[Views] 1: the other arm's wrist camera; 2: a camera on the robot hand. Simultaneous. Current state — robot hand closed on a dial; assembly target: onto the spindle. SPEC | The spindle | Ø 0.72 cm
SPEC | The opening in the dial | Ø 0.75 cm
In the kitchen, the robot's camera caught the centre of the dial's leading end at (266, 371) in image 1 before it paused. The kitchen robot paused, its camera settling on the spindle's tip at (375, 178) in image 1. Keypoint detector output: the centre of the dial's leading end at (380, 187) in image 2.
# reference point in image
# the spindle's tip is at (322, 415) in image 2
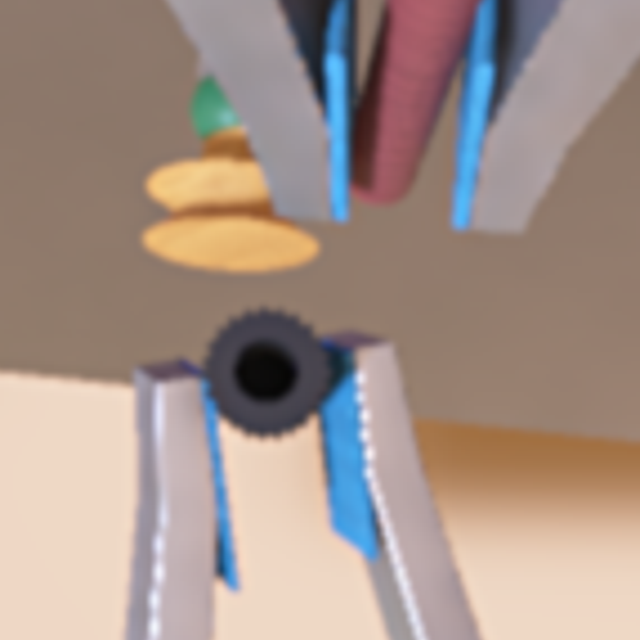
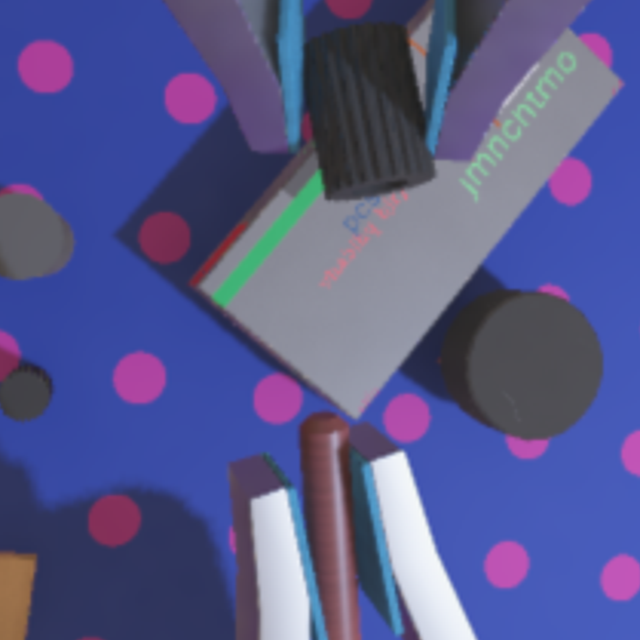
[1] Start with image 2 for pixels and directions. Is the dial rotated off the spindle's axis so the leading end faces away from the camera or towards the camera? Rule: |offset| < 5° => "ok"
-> towards

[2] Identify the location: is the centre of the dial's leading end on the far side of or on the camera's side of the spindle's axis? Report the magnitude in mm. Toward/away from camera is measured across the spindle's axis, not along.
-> camera's side, 6.3 mm

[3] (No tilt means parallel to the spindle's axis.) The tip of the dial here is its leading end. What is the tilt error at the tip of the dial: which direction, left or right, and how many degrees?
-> Right, 8°

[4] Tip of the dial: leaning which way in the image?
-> Right

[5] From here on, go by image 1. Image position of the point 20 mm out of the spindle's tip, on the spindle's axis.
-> (347, 263)

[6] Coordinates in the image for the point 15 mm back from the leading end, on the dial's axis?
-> (267, 381)

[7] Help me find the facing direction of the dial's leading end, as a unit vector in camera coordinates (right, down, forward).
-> [0.08, -0.10, -0.99]

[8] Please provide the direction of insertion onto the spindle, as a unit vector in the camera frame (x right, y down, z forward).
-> [0.16, -0.35, -0.92]

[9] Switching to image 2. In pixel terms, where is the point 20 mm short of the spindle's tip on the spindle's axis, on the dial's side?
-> (314, 275)

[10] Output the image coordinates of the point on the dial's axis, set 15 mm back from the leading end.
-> (358, 75)

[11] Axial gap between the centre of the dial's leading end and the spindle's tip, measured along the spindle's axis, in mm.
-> 31.9 mm

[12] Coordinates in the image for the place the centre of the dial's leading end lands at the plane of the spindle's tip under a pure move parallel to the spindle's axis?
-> (392, 426)

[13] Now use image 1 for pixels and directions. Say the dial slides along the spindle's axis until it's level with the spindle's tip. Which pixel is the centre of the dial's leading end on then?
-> (293, 254)

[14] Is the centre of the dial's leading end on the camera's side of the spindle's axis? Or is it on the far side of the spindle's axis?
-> camera's side

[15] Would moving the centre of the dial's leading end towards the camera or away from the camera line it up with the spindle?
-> away
